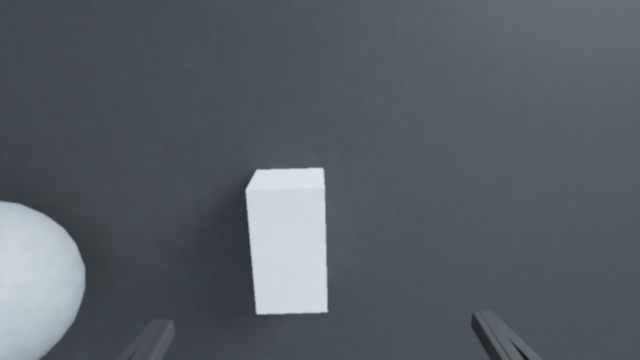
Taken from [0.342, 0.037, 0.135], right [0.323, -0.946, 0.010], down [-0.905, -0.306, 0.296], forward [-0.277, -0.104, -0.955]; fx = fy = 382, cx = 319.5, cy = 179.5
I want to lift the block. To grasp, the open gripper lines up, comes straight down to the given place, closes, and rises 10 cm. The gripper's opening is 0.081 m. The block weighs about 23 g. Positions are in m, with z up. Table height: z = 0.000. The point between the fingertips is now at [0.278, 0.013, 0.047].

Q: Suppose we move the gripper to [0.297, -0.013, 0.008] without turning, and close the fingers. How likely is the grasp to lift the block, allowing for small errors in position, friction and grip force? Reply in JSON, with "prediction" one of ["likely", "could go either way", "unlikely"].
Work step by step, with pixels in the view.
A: Open fingertips: [293, 231] and [515, 225]
Their height above the table: 0.008 m
Way in: a finger hits the block at [286, 256].
Answer: {"prediction": "unlikely"}

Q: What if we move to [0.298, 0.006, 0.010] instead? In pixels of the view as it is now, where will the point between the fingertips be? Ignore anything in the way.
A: [357, 213]

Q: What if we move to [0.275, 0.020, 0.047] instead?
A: [296, 324]

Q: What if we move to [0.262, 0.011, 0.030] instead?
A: [312, 328]

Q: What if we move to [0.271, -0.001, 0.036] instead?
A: [356, 328]

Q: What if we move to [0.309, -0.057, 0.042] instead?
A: [593, 289]

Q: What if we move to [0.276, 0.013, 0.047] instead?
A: [320, 328]

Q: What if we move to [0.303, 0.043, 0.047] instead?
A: [242, 209]
